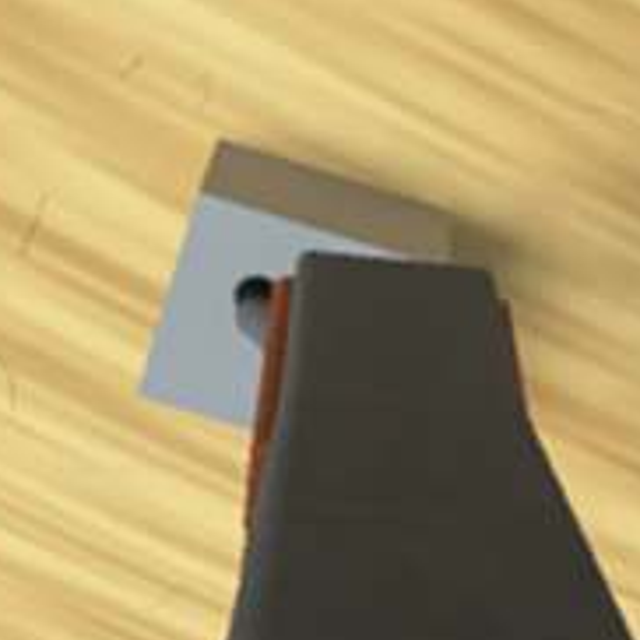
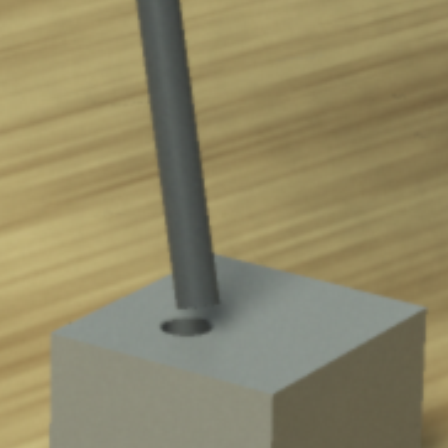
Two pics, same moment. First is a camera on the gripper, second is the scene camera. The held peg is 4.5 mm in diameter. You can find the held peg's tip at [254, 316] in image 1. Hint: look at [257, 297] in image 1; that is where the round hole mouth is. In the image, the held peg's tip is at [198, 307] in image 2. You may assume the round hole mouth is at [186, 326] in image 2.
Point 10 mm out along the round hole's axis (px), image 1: [249, 336]
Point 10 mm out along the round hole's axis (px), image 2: [188, 234]
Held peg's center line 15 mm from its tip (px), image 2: [179, 161]
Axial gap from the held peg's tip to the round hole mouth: 2.3 mm
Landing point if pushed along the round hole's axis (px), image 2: [198, 328]
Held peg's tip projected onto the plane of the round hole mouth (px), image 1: [256, 307]
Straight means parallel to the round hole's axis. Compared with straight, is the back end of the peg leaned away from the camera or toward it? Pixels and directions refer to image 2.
Away from the camera
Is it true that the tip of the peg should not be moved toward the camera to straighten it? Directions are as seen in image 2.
Yes
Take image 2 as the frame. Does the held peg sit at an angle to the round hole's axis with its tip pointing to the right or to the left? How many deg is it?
Right, 9°
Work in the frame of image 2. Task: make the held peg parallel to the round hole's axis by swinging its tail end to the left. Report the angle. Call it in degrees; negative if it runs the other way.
-9
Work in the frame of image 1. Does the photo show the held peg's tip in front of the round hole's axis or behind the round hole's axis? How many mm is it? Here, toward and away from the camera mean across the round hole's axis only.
Behind, 1.3 mm
